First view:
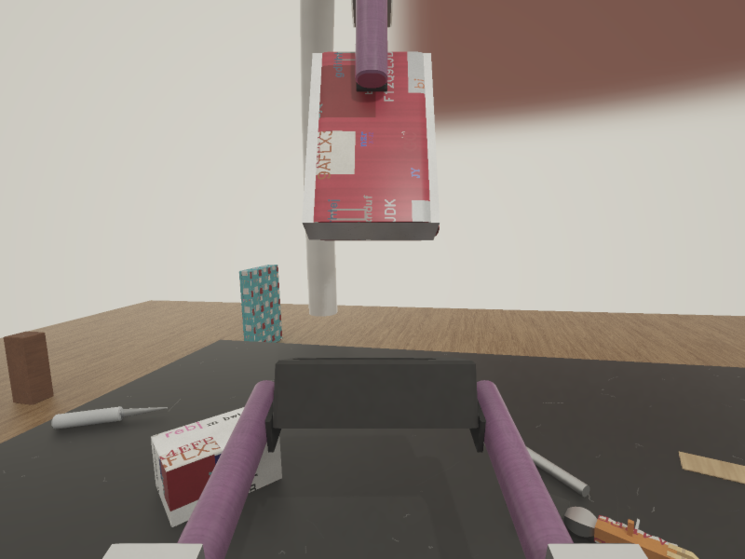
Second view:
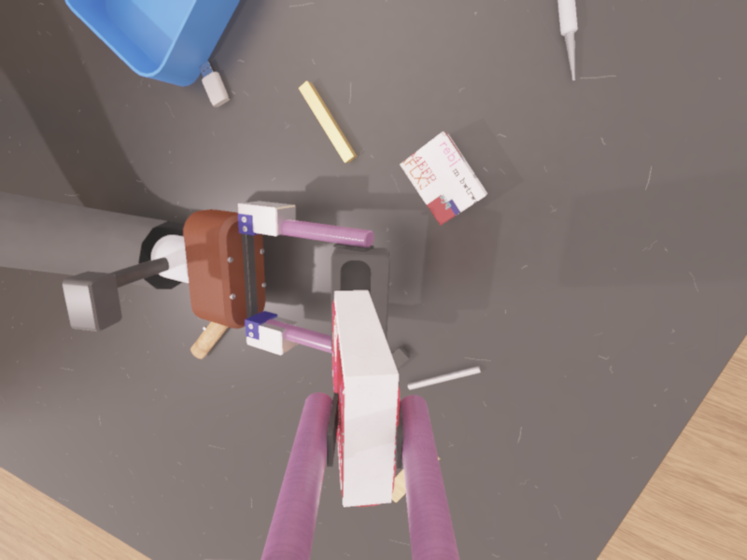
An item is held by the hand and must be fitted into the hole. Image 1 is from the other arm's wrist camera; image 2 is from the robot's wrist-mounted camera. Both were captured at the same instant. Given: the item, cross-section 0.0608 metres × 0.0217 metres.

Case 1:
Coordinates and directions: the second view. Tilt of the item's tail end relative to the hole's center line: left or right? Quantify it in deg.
Right, 8°
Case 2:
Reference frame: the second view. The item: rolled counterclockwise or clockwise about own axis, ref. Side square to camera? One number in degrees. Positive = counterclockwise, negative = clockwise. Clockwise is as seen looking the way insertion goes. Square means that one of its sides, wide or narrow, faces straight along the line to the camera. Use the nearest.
-10
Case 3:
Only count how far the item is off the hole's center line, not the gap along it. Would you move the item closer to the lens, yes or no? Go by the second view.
Yes
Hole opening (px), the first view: [364, 358]
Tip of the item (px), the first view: [372, 231]
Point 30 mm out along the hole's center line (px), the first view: [364, 290]
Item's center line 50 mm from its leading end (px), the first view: [372, 138]
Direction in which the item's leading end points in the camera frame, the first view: [0.00, 0.95, -0.31]
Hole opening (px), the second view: [355, 300]
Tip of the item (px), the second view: [350, 338]
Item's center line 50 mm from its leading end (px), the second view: [358, 383]
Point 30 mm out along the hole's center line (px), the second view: [353, 316]
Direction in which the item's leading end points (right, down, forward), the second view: [-0.14, -0.29, 0.95]
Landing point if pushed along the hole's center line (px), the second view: [354, 304]
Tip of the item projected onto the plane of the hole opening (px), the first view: [372, 358]
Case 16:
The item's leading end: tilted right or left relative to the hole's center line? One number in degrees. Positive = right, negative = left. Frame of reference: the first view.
0
